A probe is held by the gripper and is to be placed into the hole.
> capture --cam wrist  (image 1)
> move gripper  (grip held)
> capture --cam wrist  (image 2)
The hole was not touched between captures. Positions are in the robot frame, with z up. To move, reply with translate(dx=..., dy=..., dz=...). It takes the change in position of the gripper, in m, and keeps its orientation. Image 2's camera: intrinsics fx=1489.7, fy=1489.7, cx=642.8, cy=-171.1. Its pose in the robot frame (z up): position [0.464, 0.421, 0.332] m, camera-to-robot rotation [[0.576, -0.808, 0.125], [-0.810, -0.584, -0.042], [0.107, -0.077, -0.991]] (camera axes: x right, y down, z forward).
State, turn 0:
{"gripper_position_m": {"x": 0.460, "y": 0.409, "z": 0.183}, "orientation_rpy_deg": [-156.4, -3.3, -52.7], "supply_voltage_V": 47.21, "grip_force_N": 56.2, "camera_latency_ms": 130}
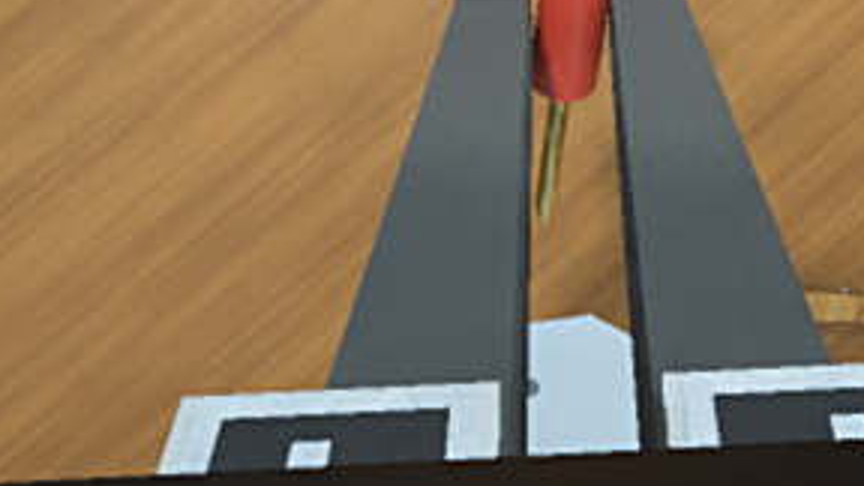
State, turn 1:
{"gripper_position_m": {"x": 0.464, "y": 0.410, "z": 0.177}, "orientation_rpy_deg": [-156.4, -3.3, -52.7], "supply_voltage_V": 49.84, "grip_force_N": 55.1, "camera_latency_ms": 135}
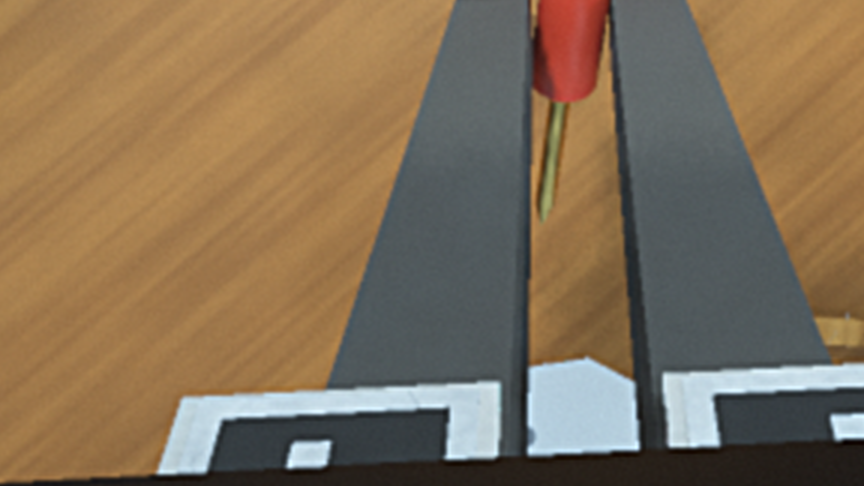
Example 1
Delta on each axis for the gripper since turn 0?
{"x": 0.004, "y": 0.001, "z": -0.006}
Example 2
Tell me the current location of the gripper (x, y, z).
{"x": 0.464, "y": 0.410, "z": 0.177}
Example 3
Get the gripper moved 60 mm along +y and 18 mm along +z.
translate(dx=0.000, dy=0.060, dz=0.018)
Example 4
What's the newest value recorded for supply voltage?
49.84 V
